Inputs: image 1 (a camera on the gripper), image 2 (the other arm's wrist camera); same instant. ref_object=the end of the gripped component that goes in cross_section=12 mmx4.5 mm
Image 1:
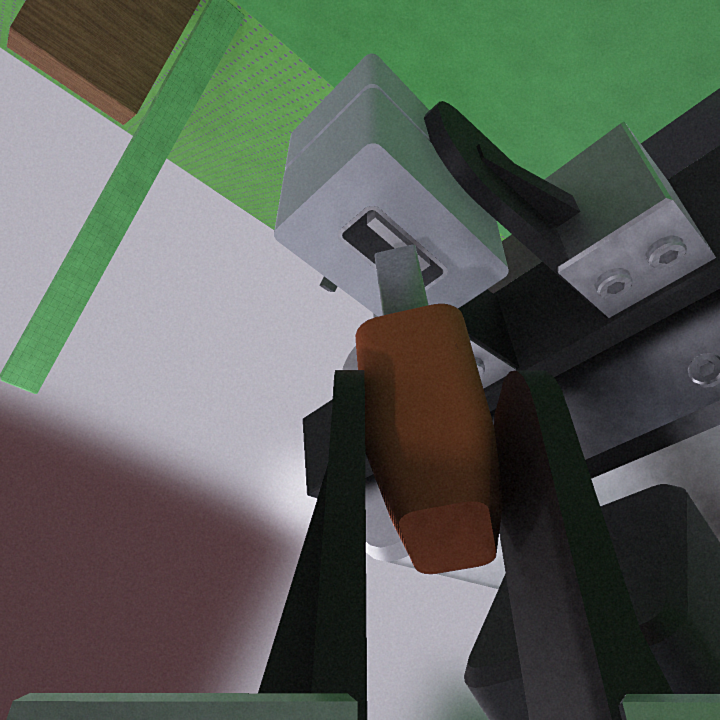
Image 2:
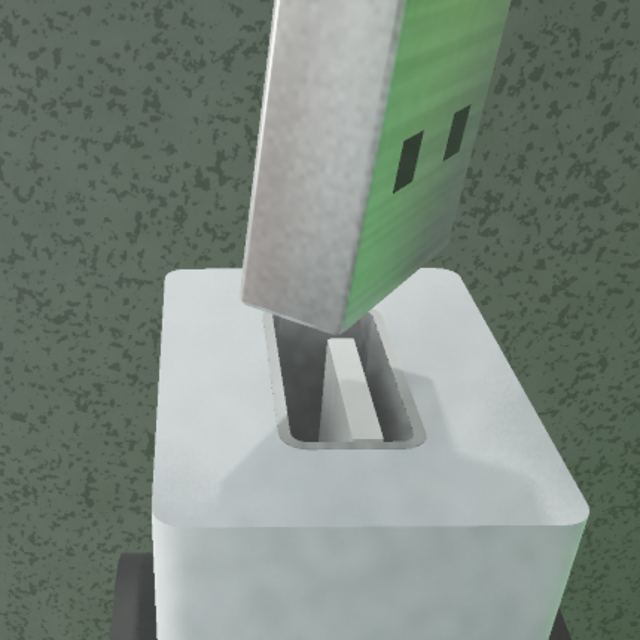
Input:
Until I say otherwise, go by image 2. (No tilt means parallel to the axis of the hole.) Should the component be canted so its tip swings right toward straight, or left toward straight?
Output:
Right

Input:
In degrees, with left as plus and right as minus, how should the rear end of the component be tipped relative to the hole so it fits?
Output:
+5°

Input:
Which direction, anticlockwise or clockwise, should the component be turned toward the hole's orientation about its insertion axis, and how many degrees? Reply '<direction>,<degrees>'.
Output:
anticlockwise,32

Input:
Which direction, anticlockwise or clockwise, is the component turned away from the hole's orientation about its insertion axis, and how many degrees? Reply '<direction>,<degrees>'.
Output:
clockwise,32

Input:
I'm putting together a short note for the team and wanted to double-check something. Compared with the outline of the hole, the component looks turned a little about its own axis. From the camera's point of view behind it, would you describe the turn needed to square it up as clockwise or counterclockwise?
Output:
Counterclockwise

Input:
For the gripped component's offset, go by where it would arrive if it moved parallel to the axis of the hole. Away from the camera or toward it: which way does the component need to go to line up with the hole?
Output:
away

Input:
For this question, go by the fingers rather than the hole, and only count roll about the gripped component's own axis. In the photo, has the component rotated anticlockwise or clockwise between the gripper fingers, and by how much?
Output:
It has rotated 14° anticlockwise between the fingers.
